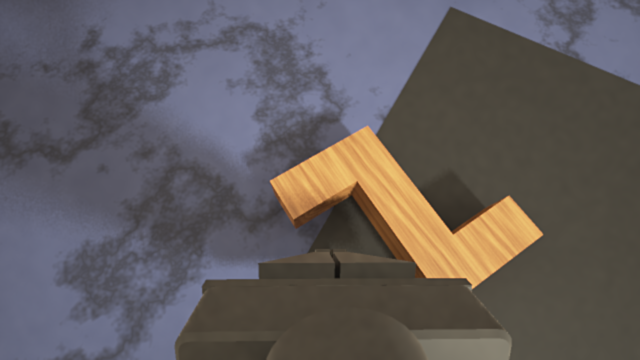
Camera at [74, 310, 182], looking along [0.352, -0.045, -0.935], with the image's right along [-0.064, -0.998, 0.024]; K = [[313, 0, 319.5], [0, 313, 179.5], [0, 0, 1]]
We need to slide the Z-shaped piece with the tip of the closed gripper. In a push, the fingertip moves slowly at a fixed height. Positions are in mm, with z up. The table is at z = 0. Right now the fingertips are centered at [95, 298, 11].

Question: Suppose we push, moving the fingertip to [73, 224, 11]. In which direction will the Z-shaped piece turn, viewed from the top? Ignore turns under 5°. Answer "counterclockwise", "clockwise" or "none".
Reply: counterclockwise

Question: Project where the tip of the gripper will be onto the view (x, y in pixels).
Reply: [475, 289]

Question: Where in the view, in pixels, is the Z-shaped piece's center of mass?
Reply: [397, 213]

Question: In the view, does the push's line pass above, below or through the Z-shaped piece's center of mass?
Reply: Below it
